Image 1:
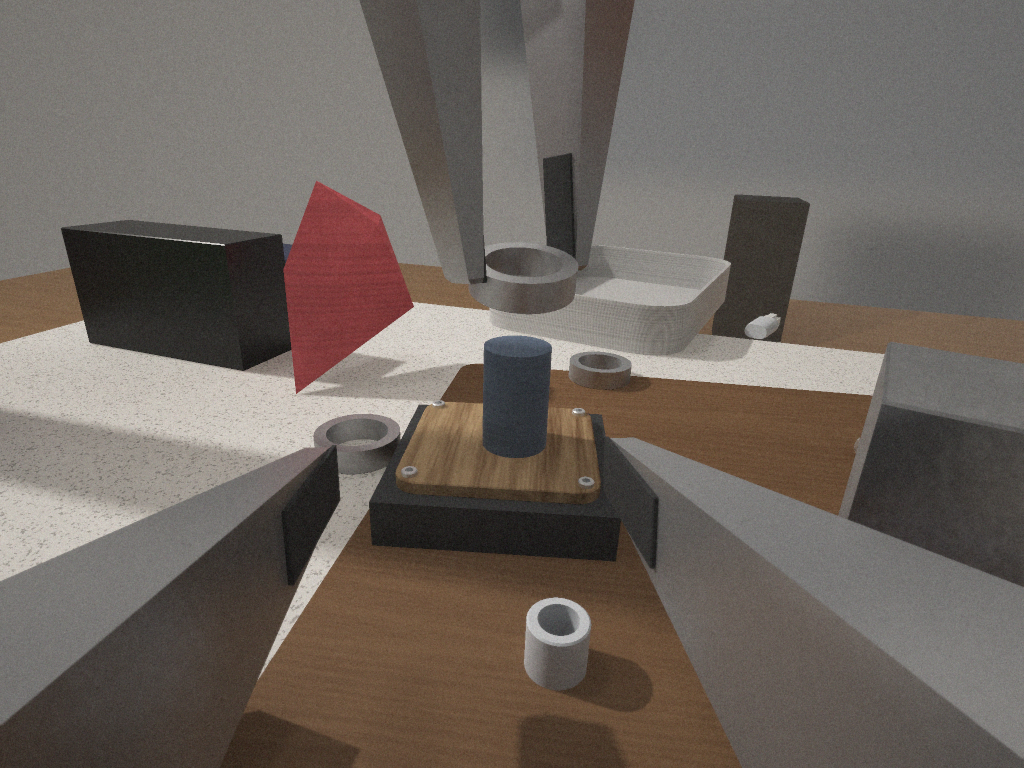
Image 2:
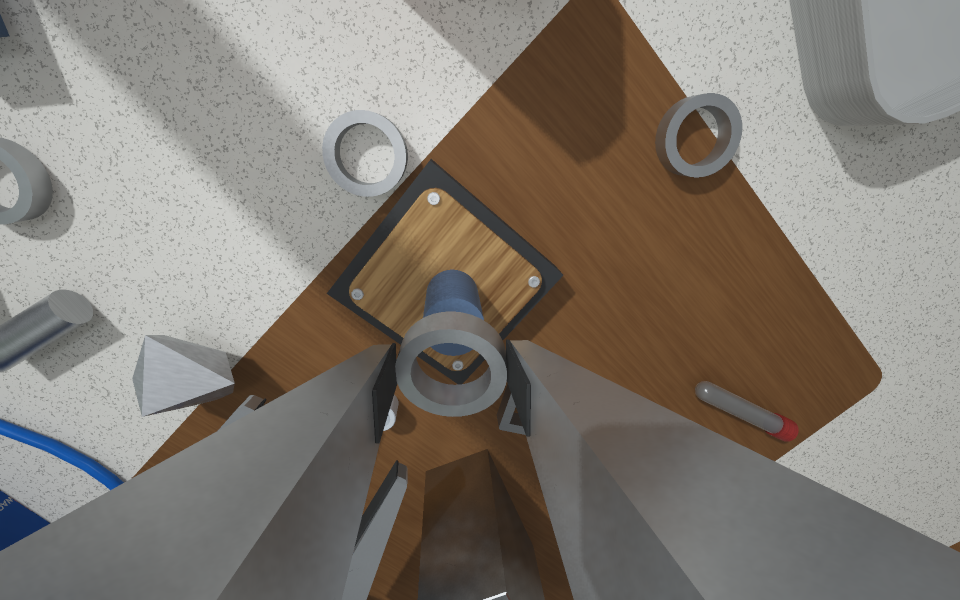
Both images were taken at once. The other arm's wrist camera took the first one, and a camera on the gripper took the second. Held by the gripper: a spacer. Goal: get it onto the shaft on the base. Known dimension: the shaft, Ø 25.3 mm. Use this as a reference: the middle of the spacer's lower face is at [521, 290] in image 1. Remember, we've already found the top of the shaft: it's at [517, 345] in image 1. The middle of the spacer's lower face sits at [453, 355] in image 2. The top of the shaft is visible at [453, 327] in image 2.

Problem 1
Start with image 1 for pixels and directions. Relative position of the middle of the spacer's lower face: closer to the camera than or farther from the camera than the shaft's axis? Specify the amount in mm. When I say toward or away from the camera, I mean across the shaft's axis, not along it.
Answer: 1.5 mm closer

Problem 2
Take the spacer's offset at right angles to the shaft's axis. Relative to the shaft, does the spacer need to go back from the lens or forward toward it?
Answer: Back from the lens, 1.5 mm.

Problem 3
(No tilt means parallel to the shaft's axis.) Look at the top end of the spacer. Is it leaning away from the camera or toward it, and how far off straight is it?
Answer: Toward the camera, 11 degrees

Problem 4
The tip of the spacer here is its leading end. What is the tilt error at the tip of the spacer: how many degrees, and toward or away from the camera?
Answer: 11° away from the camera
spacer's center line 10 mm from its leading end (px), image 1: [523, 263]
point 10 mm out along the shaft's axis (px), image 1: [518, 319]
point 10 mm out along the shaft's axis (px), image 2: [454, 338]
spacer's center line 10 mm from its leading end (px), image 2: [451, 374]
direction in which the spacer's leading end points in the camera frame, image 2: [0.02, -0.50, 0.87]
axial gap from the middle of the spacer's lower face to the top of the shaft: 21.1 mm
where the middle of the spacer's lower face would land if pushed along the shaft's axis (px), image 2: [452, 331]
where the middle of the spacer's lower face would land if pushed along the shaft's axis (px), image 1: [519, 347]

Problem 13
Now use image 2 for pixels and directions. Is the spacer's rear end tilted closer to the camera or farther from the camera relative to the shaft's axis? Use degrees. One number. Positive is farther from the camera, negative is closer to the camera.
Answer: 10

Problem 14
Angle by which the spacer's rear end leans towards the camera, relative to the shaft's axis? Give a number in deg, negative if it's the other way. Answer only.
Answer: -10
